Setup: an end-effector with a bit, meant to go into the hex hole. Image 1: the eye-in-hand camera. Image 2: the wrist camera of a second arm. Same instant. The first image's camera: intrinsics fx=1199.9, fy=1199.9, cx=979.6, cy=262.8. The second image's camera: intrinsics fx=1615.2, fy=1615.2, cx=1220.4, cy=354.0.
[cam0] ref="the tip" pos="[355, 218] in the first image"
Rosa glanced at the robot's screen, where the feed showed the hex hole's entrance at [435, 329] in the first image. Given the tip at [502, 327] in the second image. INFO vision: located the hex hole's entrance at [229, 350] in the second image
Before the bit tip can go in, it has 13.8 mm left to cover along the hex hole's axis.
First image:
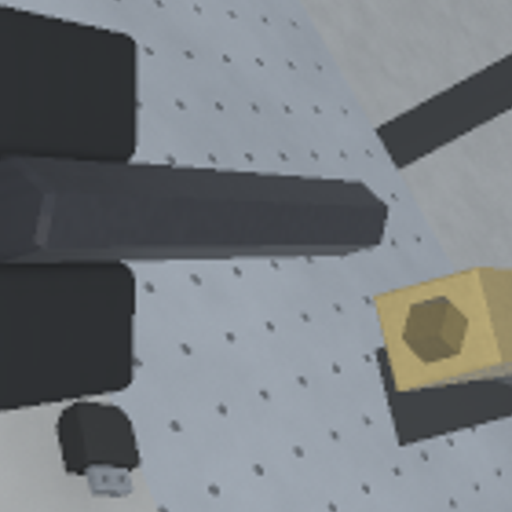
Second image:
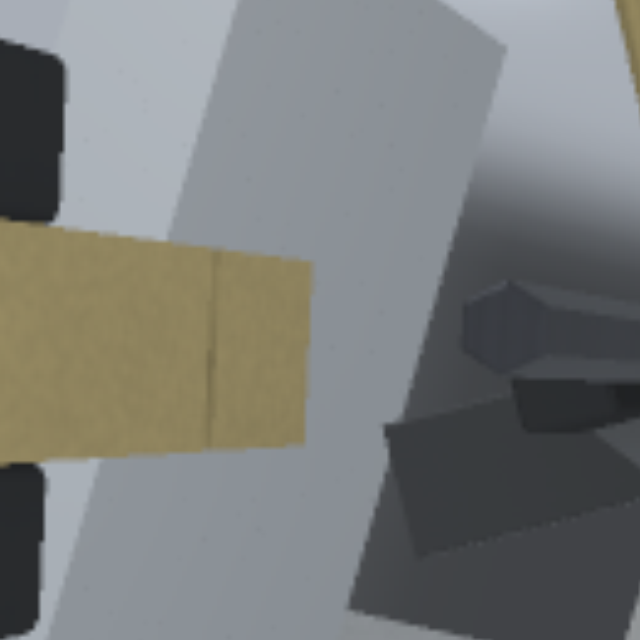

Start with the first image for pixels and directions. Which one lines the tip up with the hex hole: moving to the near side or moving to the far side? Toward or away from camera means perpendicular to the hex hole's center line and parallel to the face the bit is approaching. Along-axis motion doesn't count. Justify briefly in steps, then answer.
The first image: tip at [355, 218], hex hole at [435, 329]
The second image: tip at [502, 327], hex hole at [229, 350]
Let g be the gap along the axis, d the offset away from the first image's camera, and s the offset downward in the first image
s ≈ -10.1 mm
In the first image it looks 6.0 mm out along the axis: 0.44 g + 0.89 d + 0.08 s = 6.0
In the second image it looks -2.2 mm across the axis (down is positive): 0.95 d + 0.3 s = -2.2
Solving: g = 13.7 mm, d = 0.9 mm
=> Near side

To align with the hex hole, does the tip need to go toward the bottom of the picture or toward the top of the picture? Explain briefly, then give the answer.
Tip at [355, 218], hex hole at [435, 329]
Gap along the axis ≈ 13.8 mm
Pushed straight in, it lands at [431, 227]
Its miss has a component of 101.7 px toward the top of the picture
Scale that way ≈ 10.02 px/mm
Offset = 101.7 / 10.02 = 10.1 mm
=> Down

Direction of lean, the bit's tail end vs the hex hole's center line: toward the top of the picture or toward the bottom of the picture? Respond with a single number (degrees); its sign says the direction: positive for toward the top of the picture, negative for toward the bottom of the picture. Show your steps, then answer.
Tip at [355, 218]
30 mm back along its center line: [97, 211]
If it were straight, that would be at [96, 187]
The difference has a component of 24.0 px toward the bottom of the picture
At about 15.73 px/mm, that's 24.0 / 15.73 = 1.5 mm
Its tail end leans asin(1.5 / 30) = 3° that way, so its tip points toward the top of the picture
=> -3
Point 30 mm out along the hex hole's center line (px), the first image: [241, 340]
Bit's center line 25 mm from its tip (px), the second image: [624, 341]
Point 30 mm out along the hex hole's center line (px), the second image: [470, 359]
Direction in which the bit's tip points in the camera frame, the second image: [0.04, -0.03, -1.00]
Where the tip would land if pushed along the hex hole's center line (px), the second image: [396, 319]

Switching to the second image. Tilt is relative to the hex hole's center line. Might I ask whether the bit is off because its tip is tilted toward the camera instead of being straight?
Yes
